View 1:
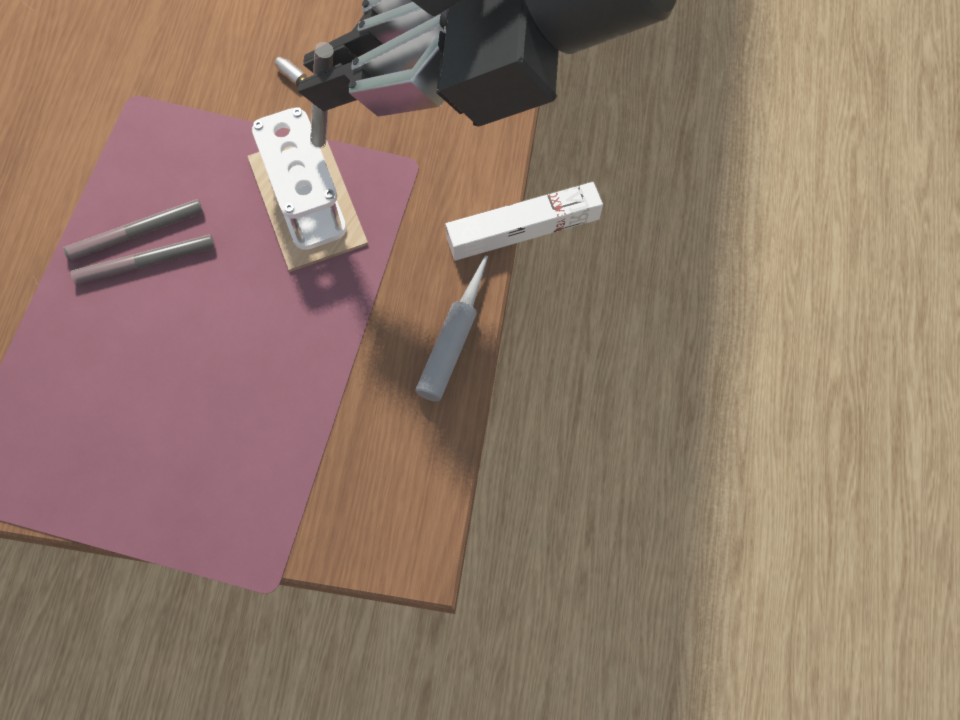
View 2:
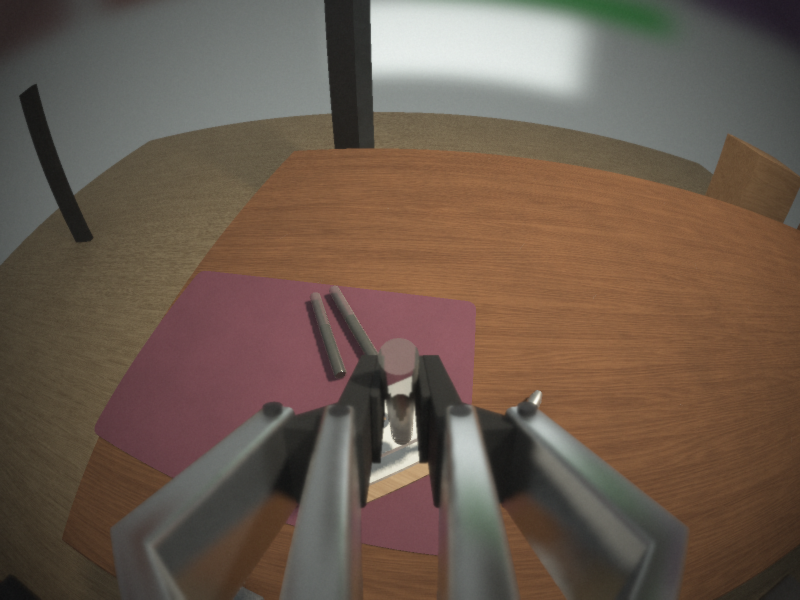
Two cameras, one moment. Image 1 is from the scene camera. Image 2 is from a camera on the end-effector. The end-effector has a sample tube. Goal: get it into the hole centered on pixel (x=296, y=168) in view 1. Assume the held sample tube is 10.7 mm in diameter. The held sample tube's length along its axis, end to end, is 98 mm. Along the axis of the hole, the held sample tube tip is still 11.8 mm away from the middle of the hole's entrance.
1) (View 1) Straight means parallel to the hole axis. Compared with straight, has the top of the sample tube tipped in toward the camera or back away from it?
It has tipped 5 degrees in toward the camera.
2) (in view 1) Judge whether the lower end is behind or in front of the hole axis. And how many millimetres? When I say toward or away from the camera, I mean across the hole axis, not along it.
6.4 mm behind
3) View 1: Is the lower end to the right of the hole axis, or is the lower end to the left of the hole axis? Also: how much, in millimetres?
18.7 mm right
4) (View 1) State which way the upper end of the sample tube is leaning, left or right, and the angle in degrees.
Right, 10 degrees
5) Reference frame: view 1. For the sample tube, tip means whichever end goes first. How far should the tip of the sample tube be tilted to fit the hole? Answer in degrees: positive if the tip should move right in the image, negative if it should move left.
+10°
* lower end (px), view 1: [318, 142]
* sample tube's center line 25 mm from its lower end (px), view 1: [319, 121]
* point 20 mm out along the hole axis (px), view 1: [290, 151]
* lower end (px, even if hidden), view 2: [401, 435]
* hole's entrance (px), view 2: [378, 420]
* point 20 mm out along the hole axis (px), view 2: [376, 403]
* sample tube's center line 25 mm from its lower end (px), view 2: [401, 424]
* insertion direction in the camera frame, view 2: [0.00, 0.72, 0.70]
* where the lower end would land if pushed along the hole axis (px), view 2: [401, 443]
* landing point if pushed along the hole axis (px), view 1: [320, 152]
